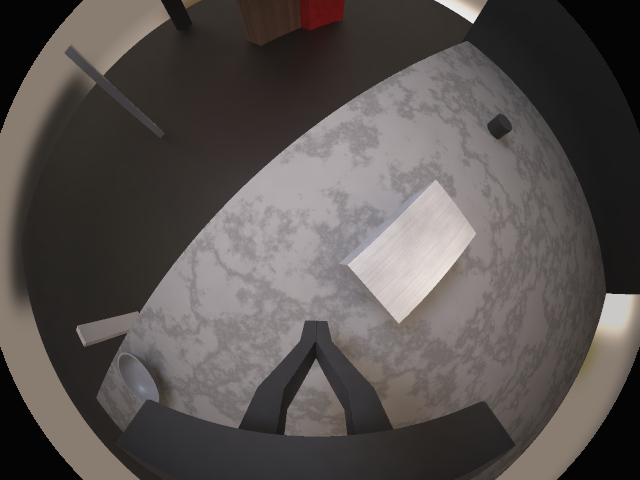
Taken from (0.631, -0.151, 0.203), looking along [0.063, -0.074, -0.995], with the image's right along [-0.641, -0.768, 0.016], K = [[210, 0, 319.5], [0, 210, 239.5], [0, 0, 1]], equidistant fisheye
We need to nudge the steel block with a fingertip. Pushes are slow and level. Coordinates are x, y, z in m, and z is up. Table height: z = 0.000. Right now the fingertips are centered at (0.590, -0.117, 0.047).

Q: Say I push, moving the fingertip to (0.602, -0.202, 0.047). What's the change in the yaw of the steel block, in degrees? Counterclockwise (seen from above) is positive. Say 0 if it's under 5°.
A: -17
